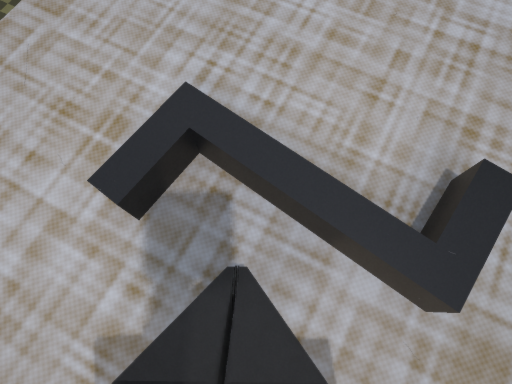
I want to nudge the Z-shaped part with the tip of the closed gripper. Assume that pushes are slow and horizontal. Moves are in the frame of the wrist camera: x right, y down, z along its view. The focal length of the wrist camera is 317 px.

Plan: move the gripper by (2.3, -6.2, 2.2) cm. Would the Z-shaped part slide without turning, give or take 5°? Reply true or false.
false
